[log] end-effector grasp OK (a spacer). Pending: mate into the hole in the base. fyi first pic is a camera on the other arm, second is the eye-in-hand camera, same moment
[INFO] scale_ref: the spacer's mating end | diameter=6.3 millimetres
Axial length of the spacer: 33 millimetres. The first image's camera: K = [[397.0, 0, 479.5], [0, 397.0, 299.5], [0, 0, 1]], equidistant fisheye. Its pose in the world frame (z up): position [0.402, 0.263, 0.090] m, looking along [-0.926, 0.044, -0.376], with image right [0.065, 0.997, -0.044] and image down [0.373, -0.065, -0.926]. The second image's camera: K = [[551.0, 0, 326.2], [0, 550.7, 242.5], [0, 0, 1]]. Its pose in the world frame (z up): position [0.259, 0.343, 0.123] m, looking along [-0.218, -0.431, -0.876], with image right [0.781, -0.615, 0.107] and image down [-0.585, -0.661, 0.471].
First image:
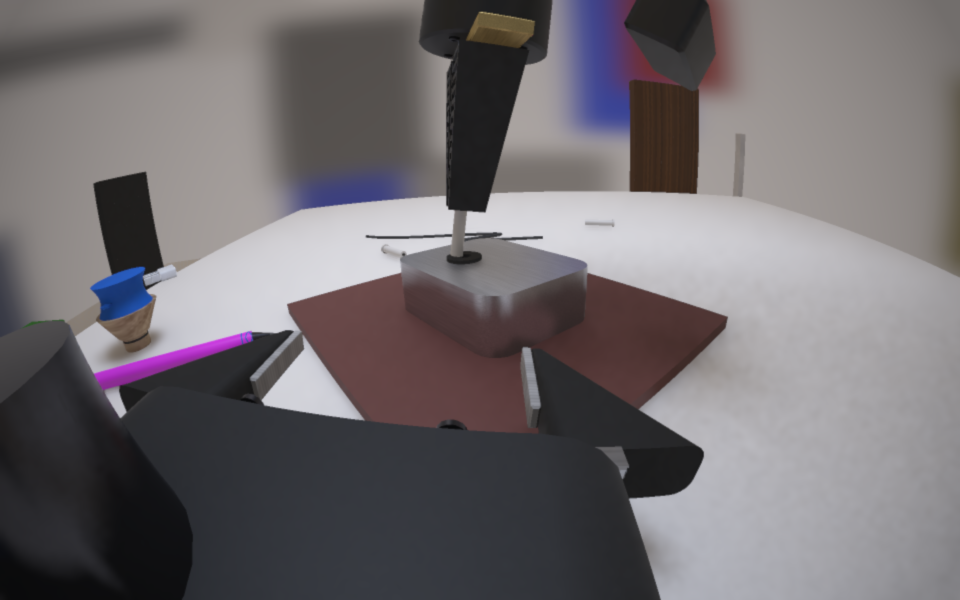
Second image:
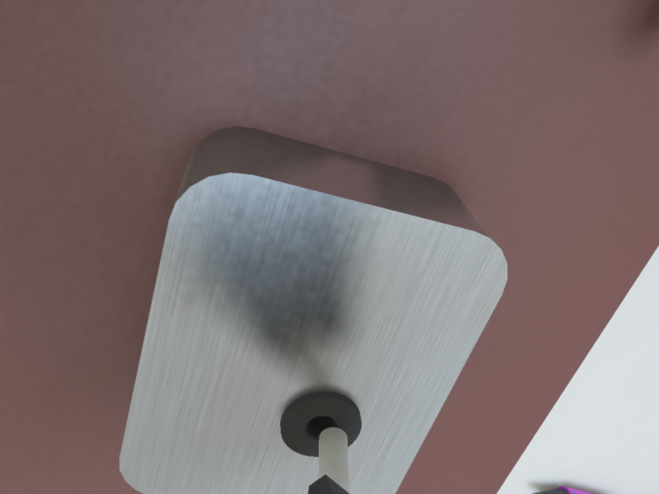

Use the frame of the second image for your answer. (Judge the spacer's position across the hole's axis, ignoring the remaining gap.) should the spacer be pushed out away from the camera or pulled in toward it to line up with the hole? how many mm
pulled in toward the camera, 3 mm
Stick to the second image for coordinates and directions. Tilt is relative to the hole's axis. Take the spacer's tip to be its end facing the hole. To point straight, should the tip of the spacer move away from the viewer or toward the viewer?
toward
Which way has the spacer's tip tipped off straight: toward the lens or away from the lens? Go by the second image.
Away from the lens, by 6.9°.
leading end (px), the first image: (456, 255)
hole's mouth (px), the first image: (464, 255)
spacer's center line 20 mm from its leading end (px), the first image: (460, 216)
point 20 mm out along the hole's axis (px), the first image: (461, 216)
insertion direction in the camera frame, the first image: [0.04, 0.93, 0.38]
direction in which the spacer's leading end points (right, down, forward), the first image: [-0.11, 0.93, 0.35]
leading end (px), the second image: (333, 438)
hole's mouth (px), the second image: (321, 428)
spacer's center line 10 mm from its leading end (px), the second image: (333, 473)
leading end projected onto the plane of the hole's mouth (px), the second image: (332, 436)
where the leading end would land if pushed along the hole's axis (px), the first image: (456, 256)
